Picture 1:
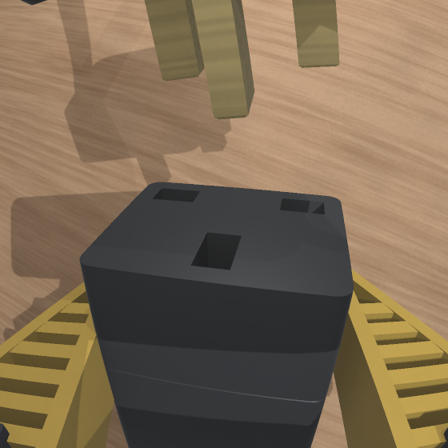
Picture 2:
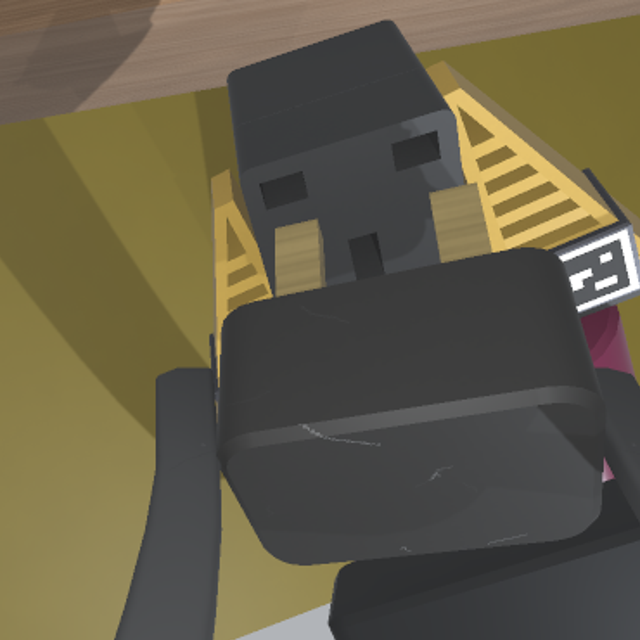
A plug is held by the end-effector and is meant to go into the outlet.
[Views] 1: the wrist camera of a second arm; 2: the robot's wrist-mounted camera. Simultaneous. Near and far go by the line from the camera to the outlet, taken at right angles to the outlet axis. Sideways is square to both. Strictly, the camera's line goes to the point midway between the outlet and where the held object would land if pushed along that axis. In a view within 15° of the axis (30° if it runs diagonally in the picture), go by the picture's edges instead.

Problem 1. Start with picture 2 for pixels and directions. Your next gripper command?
Swing the plug's rear end 8.7° right and 11.1° toward the camera, pivoting on its leading end. Shift the plug 2 mm left and 3 mm away from the camera. Then push it straight in.
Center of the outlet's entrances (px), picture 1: (228, 224)
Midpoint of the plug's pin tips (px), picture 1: (243, 87)
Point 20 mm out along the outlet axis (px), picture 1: (230, 90)
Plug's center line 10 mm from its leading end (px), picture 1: (232, 18)
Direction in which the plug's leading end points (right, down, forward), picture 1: [0.15, 0.77, 0.62]
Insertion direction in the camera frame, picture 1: [-0.01, 0.88, 0.48]
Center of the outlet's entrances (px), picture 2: (359, 221)
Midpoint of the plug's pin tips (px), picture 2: (384, 261)
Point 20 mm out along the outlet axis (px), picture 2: (379, 281)
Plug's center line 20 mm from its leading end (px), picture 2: (396, 361)
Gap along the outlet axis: 20 mm
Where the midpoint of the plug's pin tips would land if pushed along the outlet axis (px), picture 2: (363, 202)
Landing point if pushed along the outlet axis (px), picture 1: (239, 216)
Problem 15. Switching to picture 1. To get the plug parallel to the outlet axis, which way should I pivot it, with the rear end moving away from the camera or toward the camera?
Away
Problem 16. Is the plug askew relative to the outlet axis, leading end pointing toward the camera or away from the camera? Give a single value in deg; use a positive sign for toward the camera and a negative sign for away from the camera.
-10.7
